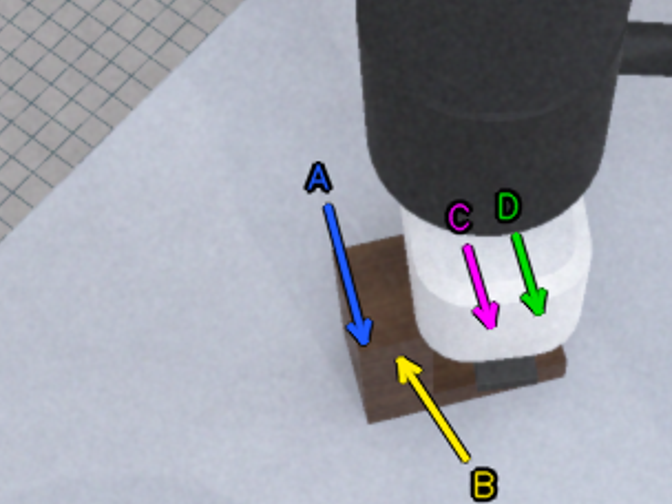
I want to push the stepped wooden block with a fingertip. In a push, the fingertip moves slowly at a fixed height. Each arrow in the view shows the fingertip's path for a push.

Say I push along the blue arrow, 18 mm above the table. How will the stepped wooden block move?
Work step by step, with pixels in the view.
The push goes from (328, 207) to (363, 341).
In the view, it goes mostly down.
The center of mass is at (417, 334). Projected to the push's height, it's at (417, 342).
The push's line passes left of the center of mass.
Pushing down, left of the center of mass, turns it counterclockwise.
Answer: It slides, and turns counterclockwise by about 40° (seen from above).
